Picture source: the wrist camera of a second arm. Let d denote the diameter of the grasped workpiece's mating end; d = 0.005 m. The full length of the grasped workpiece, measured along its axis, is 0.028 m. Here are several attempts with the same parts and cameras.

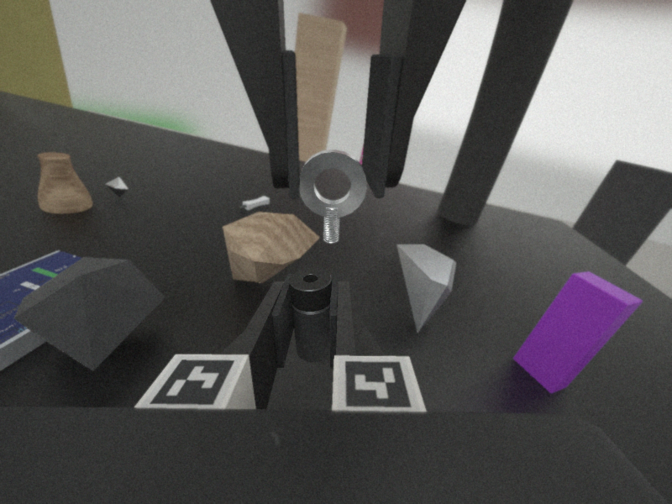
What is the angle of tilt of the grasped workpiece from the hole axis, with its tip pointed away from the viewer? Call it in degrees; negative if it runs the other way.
5
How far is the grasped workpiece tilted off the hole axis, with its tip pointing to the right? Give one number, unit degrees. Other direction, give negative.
-2
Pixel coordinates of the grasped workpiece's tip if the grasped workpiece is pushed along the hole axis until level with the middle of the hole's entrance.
(332, 284)

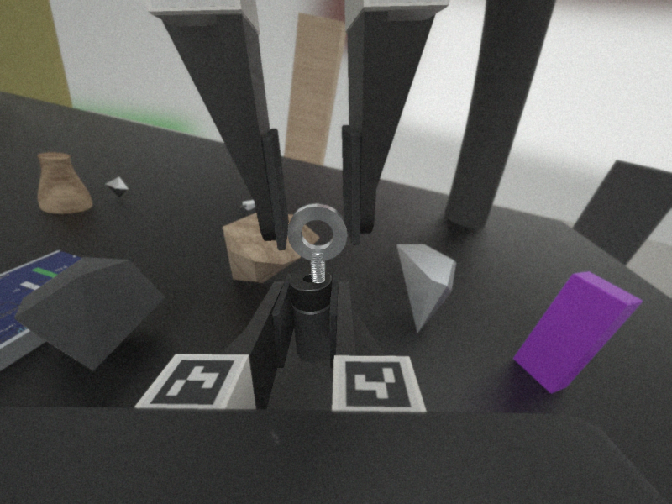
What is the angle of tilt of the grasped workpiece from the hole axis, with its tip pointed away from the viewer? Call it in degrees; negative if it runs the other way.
0
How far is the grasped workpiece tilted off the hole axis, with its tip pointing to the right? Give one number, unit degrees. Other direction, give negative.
-2
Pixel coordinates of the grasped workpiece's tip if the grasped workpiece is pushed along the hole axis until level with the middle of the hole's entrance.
(318, 281)

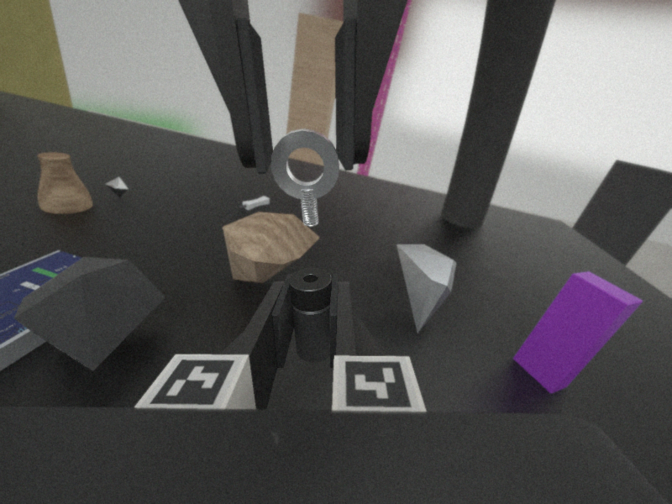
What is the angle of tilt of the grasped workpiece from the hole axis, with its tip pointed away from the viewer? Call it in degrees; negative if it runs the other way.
3
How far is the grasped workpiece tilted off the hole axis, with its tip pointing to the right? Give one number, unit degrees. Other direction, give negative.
2
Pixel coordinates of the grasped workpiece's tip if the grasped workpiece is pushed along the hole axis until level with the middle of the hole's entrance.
(314, 282)

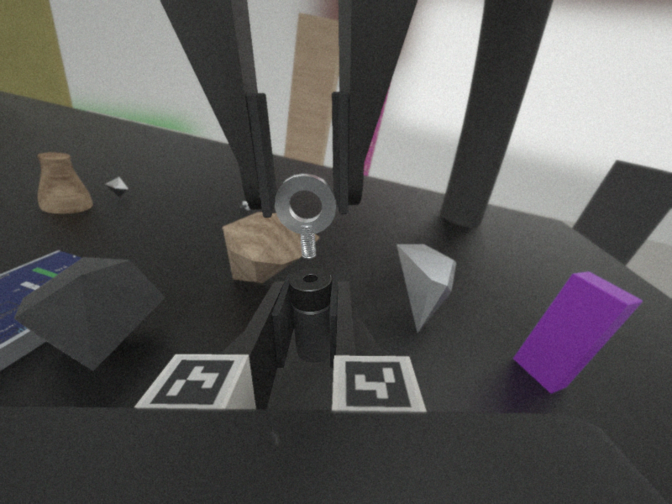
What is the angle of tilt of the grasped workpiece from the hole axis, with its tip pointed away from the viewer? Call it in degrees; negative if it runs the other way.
0
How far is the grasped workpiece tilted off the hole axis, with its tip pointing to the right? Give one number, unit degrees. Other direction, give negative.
0
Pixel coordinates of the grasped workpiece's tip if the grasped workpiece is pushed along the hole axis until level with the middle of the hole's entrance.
(310, 278)

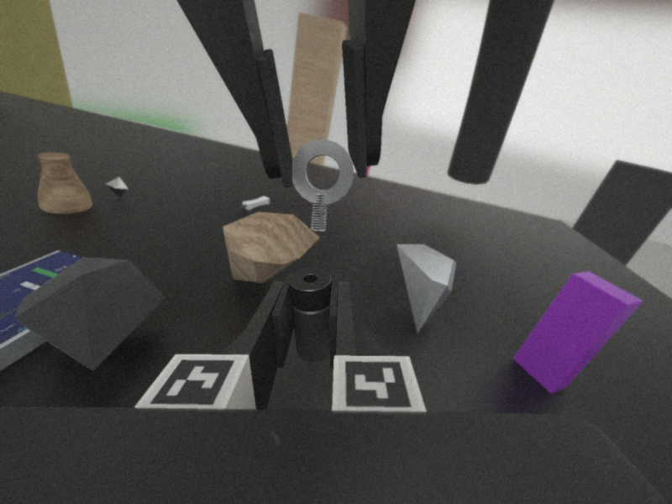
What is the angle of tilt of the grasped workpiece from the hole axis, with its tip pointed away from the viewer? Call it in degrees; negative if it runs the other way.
-15
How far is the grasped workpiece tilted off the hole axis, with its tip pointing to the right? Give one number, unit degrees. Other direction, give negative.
-7
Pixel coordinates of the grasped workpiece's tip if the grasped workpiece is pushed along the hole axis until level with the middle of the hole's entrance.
(320, 279)

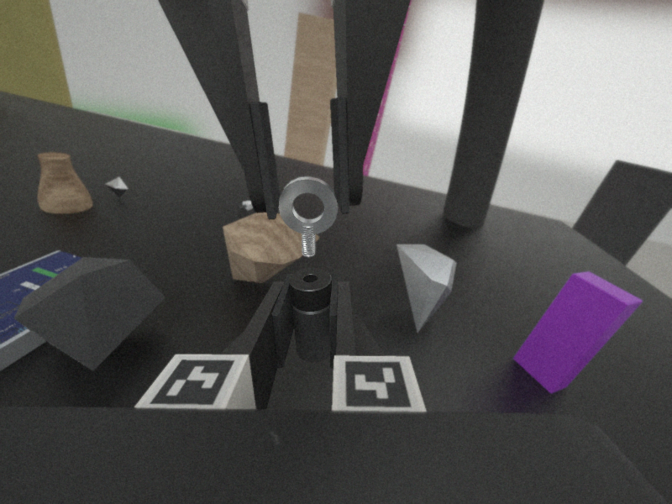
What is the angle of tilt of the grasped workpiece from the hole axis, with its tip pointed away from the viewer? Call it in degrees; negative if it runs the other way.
3
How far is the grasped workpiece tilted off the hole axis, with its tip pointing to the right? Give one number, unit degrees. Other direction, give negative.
-3
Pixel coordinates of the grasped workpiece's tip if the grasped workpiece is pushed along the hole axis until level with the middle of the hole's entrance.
(309, 272)
